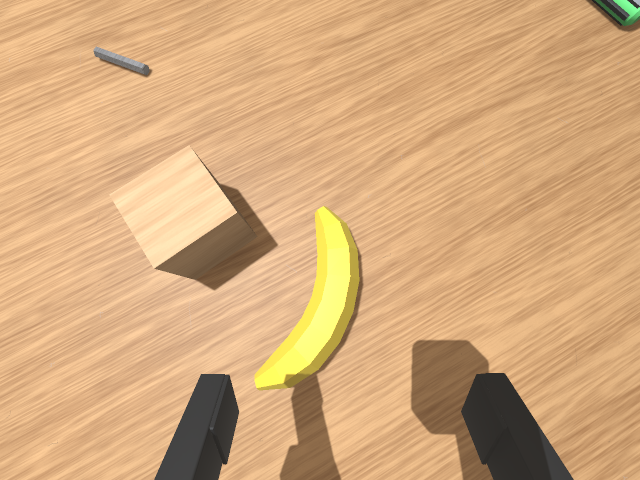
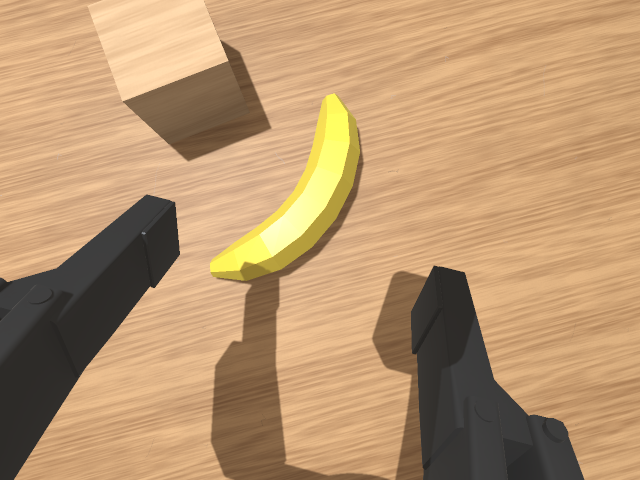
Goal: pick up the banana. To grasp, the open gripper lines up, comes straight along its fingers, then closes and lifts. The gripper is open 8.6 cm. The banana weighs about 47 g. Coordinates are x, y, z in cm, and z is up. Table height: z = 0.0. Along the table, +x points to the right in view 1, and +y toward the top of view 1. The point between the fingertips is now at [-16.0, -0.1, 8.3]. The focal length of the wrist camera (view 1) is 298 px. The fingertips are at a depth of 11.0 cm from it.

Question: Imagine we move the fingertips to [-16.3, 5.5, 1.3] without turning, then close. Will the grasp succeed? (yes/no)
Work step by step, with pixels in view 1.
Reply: Open fingertips: [267, 270] and [401, 269]
Their height above the table: 1.3 cm
Way in: clear.
The fingers overlap it by 2.7 cm from their tips.
Width at the pads: 2.9 cm
Once gripped, the pads press on it about 10° from head-on.
Weight: about 47 g
Center of mass: [322, 300]
The pads can hold that.
Answer: yes

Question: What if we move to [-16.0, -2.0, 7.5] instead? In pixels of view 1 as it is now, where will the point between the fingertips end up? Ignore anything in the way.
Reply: [350, 439]

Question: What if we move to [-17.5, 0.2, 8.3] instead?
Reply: [311, 383]

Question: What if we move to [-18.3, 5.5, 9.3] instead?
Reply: [289, 240]
